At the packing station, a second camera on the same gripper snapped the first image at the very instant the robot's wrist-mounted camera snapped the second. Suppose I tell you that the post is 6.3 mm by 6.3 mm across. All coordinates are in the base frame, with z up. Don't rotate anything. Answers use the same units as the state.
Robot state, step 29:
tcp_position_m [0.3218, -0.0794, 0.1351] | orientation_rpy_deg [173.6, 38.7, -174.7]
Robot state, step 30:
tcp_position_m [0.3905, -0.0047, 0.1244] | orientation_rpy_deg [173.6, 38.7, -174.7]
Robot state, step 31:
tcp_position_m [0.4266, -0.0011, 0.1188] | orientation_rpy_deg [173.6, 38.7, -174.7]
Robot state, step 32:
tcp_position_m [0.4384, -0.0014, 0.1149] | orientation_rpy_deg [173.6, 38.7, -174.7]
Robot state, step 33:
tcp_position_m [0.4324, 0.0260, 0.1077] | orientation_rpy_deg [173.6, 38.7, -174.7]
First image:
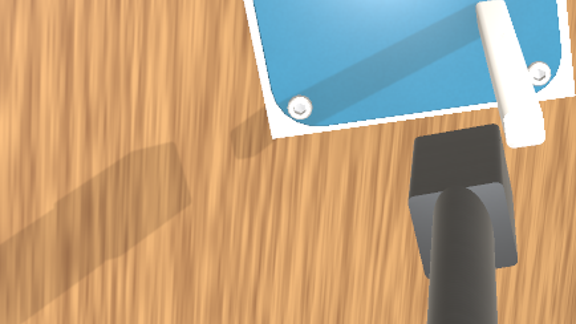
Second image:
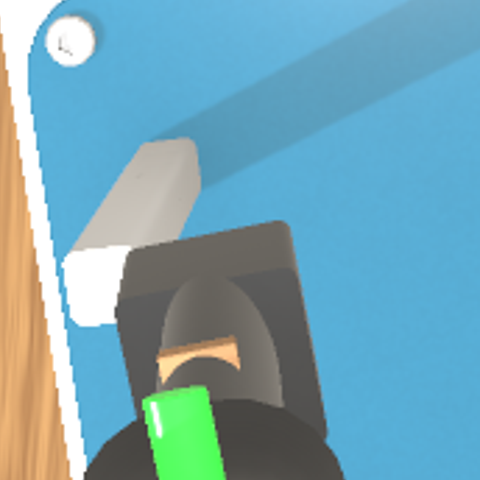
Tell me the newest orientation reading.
[173.6, 38.7, -174.7]
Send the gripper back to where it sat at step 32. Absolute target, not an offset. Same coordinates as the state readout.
[0.4384, -0.0014, 0.1149]
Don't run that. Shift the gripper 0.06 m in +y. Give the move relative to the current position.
[0.0000, 0.0600, 0.0000]
